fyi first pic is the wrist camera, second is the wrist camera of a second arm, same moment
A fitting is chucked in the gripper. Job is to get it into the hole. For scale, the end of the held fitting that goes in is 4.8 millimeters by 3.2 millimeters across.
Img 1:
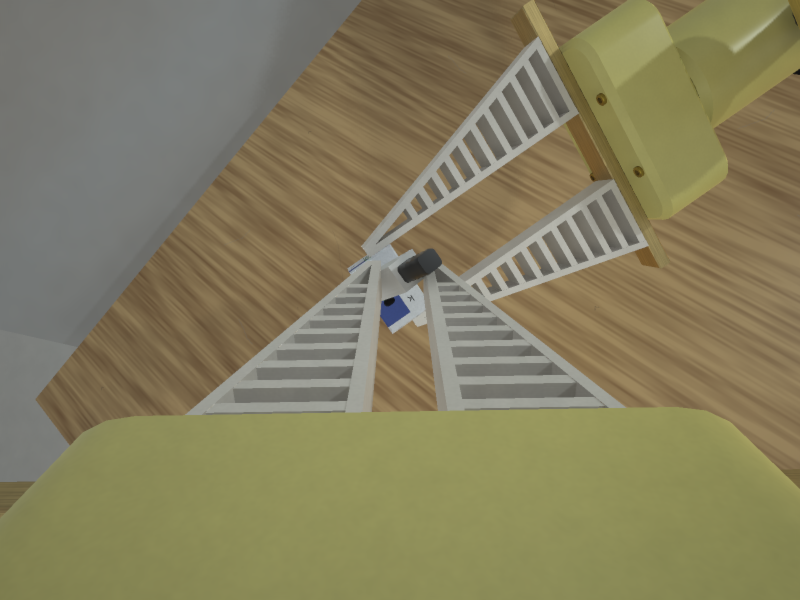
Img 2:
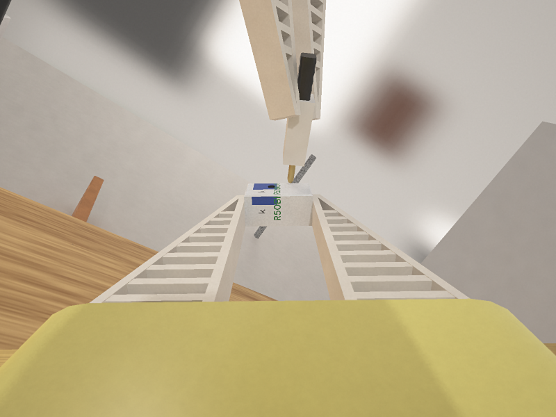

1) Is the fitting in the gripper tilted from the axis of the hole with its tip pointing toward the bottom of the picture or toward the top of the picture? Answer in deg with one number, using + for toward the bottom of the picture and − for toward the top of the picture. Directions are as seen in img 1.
16
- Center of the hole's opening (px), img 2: (271, 186)
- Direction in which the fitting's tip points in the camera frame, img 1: [-0.34, 0.11, 0.93]
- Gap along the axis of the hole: 2 mm
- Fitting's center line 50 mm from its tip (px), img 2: (304, 84)
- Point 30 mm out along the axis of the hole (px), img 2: (270, 126)
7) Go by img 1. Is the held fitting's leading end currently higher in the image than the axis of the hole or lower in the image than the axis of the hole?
Higher
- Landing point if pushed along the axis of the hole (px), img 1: (370, 287)
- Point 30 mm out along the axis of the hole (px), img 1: (400, 315)
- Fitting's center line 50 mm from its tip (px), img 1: (415, 267)
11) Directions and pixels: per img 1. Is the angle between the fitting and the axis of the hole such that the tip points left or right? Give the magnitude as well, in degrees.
Left, 11°
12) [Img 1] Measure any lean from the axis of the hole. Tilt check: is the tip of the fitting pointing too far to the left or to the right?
left
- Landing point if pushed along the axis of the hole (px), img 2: (290, 184)
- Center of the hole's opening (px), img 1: (389, 301)
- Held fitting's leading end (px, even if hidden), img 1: (370, 288)
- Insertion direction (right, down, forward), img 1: [-0.16, -0.17, 0.97]
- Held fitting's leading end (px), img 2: (290, 181)
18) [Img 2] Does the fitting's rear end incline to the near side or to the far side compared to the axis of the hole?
Near side
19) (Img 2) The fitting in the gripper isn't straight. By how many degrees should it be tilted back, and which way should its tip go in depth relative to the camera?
18°, tip toward the camera
